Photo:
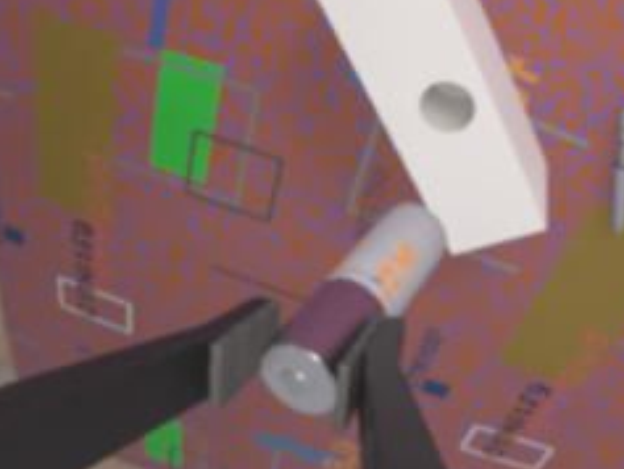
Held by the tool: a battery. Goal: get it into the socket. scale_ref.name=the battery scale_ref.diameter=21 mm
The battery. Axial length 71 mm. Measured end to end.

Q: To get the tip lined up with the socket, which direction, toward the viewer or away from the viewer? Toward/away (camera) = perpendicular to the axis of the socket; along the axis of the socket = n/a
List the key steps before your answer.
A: Tip at (415, 234), socket at (447, 107)
Gap along the axis ≈ 69.8 mm
Pushed straight in, it lands at (444, 131)
Its miss has a component of 23.6 px away from the viewer
Scale that way ≈ 2.31 px/mm
Offset = 23.6 / 2.31 = 10.2 mm
Answer: Toward
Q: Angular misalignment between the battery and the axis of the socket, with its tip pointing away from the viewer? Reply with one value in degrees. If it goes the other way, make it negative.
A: +2
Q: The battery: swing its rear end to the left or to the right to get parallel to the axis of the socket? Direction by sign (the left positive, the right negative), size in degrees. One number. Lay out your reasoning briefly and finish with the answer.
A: Tip at (415, 234)
50 mm back along its center line: (337, 329)
If it were straight, that would be at (382, 351)
The difference has a component of 49.3 px to the left
At about 4.07 px/mm, that's 49.3 / 4.07 = 12.1 mm
Its rear end leans asin(12.1 / 50) = 14° that way, so its tip points to the right
Answer: -14
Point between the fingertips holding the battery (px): (325, 333)
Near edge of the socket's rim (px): (454, 82)
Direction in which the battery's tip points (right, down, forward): [0.33, -0.56, 0.76]
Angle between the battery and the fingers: 27 degrees
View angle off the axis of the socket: 25 degrees
